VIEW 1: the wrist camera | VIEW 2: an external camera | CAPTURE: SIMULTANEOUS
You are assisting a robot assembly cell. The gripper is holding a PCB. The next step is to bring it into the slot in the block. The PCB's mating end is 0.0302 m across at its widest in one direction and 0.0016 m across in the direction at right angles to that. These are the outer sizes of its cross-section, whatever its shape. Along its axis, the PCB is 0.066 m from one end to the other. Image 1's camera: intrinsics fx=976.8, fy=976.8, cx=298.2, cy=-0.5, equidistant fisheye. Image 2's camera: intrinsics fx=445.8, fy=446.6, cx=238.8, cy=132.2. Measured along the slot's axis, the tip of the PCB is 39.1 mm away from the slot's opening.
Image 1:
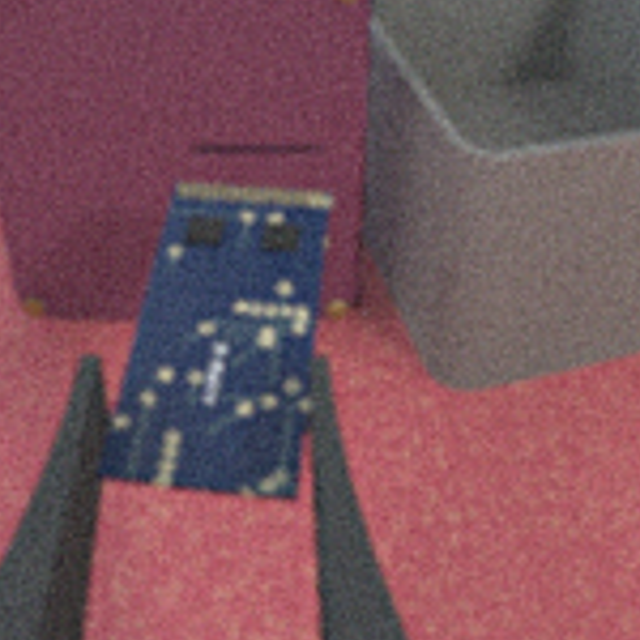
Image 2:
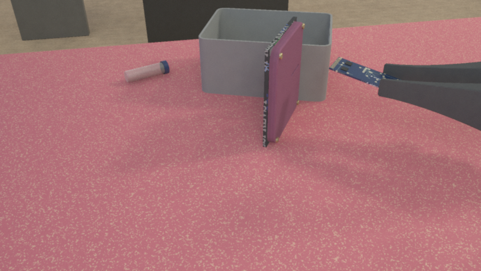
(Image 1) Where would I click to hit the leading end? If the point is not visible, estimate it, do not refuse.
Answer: (252, 190)

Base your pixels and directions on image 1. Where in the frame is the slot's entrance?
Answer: (257, 149)

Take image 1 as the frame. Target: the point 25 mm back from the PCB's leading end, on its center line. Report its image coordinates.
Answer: (234, 287)

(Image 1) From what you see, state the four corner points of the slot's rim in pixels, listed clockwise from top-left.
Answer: (191, 146), (322, 145), (322, 152), (192, 153)

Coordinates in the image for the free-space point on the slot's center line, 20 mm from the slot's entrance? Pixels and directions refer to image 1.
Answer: (256, 197)

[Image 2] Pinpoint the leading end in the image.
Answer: (333, 62)

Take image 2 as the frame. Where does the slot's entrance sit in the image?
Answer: (295, 70)

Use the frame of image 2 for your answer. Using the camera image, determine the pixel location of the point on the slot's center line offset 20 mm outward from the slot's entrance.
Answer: (313, 72)

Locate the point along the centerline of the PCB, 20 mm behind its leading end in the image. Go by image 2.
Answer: (352, 69)

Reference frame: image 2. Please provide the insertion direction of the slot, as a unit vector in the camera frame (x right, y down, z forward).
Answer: [-0.93, -0.19, 0.31]

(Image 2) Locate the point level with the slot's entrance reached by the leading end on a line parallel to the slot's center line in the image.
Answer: (295, 57)

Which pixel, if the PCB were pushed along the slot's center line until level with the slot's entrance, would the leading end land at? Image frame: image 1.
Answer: (254, 95)

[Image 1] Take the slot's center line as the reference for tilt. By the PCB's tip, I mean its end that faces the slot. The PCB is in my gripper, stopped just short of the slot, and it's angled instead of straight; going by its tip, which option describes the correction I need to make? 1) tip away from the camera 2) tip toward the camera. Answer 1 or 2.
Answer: 1

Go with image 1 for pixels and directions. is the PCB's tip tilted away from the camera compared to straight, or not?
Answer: no

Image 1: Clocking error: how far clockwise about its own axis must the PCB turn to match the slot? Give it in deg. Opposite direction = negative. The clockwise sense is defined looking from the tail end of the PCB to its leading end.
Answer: 0

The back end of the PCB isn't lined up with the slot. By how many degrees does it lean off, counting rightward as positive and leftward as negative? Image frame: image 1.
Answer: -7°

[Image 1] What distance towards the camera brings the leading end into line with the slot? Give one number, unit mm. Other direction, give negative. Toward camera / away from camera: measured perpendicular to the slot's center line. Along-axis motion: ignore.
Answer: -14.5

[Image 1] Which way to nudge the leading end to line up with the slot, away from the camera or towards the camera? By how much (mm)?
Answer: 14.5 mm away
